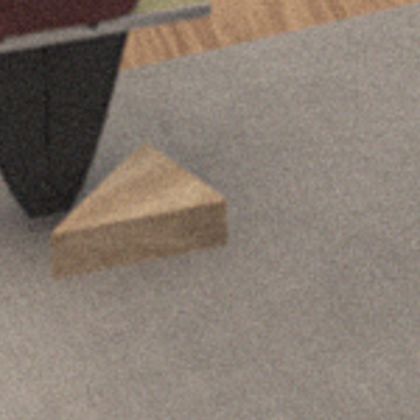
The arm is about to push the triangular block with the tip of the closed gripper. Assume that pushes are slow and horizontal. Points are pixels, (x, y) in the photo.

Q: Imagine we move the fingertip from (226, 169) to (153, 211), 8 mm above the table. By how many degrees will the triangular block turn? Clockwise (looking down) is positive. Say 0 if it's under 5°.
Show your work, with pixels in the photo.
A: In the photo, it goes mostly left.
The center of mass is at (141, 213). Projected to the push's height, it's at (141, 218).
The push's line passes through the center of mass.
Pushing left, through the center of mass, slides it with almost no turn.
Answer: 0
